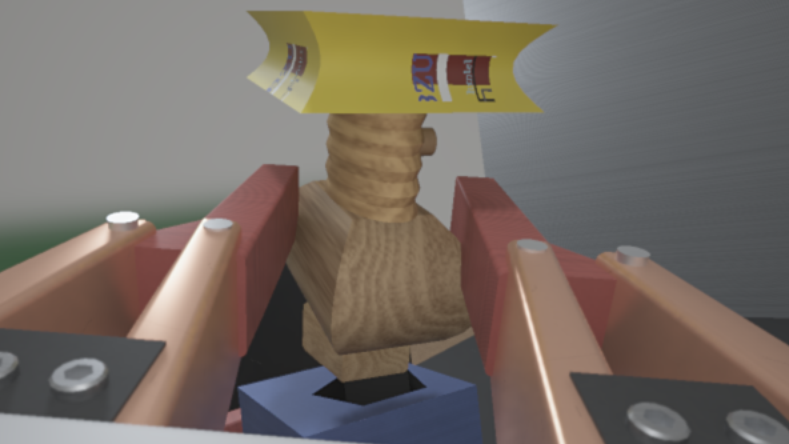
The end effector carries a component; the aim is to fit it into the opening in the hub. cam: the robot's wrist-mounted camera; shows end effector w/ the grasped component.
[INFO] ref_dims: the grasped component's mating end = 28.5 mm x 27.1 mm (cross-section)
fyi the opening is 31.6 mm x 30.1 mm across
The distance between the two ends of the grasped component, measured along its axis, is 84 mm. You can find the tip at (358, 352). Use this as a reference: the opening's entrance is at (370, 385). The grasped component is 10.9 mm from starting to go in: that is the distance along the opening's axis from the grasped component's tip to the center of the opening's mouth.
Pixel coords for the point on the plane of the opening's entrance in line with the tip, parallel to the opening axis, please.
(363, 392)
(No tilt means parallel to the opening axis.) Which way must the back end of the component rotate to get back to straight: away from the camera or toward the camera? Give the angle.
Away from the camera, 19°
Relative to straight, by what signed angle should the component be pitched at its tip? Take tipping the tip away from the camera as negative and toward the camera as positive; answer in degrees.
+19°
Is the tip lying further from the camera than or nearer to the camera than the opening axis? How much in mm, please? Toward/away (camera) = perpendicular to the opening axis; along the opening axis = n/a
6.1 mm nearer
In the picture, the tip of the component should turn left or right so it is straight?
right
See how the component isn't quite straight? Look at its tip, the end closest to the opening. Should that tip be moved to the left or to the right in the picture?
Right
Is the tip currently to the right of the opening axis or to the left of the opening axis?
left
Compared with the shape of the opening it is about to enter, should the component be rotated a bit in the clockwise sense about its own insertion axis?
No
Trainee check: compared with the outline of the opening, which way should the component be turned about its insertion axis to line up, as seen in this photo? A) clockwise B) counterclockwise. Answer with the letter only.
B
